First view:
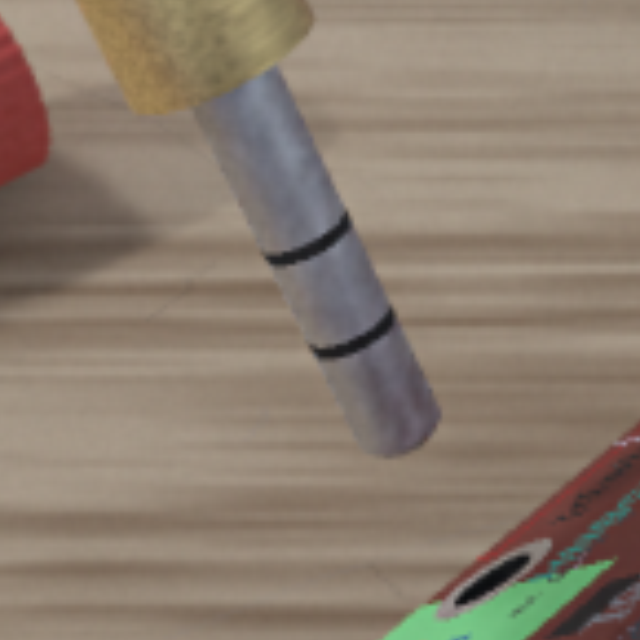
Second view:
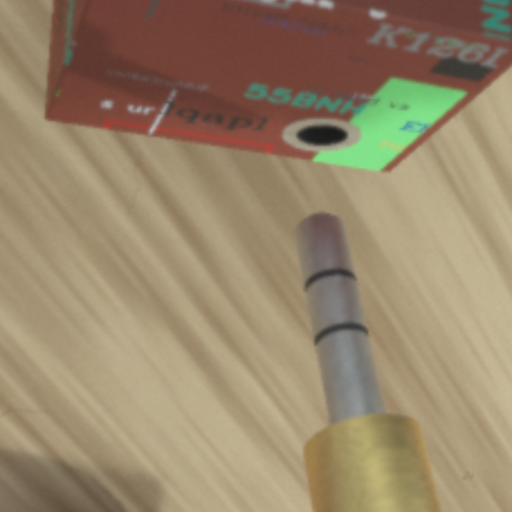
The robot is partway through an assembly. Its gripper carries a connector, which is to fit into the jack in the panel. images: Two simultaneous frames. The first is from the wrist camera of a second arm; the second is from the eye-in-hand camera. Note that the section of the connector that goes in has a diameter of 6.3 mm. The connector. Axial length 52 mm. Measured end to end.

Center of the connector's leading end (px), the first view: (405,439)
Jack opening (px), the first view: (493,580)
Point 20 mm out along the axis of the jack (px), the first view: (340,346)
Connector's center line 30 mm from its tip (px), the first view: (221,60)
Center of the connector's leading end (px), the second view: (318,223)
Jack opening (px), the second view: (322,135)
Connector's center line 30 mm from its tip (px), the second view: (362,442)
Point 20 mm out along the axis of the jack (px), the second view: (323,285)
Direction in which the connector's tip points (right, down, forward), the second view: [-0.19, -0.82, 0.53]
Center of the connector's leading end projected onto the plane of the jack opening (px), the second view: (317,135)
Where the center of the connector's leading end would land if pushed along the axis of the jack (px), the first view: (495,576)

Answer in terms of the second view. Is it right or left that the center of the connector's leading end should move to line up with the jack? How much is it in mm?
Right, 1 mm

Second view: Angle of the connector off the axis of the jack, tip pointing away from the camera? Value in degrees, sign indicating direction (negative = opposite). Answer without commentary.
+16

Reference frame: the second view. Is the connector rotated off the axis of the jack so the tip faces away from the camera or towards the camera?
Away

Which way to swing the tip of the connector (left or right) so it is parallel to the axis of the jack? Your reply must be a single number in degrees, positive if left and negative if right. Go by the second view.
-9

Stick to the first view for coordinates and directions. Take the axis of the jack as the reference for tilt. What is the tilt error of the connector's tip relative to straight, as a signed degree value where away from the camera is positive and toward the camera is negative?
+17°

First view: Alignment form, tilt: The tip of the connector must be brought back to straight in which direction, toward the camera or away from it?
The tip must be brought back 17° toward the camera.
